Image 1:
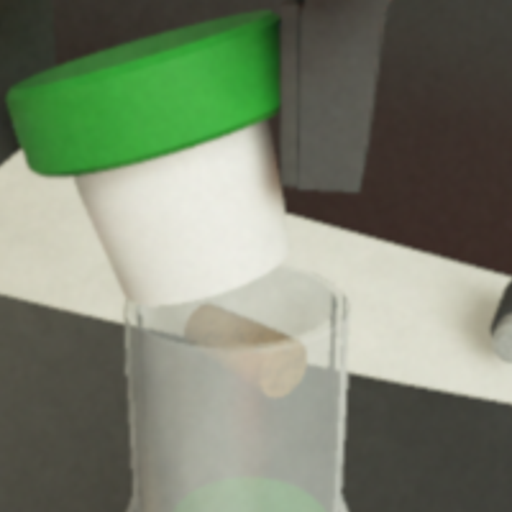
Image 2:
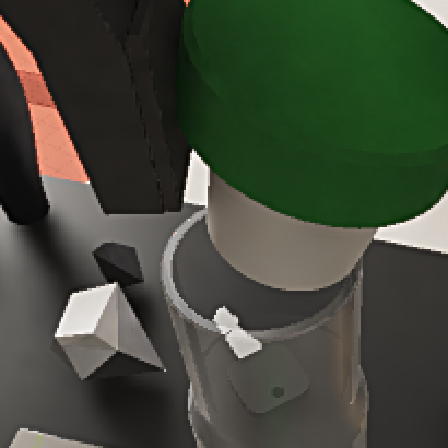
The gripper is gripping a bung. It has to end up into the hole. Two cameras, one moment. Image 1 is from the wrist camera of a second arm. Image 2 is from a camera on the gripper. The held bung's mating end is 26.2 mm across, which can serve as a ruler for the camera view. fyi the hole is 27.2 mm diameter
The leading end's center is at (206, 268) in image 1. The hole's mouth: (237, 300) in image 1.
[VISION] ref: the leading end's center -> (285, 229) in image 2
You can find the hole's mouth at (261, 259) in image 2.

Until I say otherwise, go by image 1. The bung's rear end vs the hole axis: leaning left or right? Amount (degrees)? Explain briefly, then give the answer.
Leading end at (206, 268)
30 mm back along its center line: (141, 52)
If it were straight, that would be at (204, 45)
The difference has a component of 64.0 px left
At about 7.89 px/mm, that's 64.0 / 7.89 = 8.1 mm
Its rear end leans asin(8.1 / 30) = 16° that way, so its leading end points right
Answer: left, 16°
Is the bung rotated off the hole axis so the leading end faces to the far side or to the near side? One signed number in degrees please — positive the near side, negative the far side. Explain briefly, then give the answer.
If it were straight, the bung would be seen about 68° from end-on
It's seen about 73° from end-on
Its rear end leans 73 - 68 = 5° to the far side, so its leading end points to the near side
Answer: +5
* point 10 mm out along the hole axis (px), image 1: (237, 231)
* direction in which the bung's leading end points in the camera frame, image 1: [0.27, 0.94, 0.19]
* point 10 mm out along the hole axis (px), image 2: (255, 210)
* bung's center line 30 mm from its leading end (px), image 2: (343, 52)
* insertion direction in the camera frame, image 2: [0.00, 0.59, 0.81]
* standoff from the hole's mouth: 5.0 mm
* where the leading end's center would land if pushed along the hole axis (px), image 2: (287, 252)
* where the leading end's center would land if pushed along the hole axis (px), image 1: (207, 302)
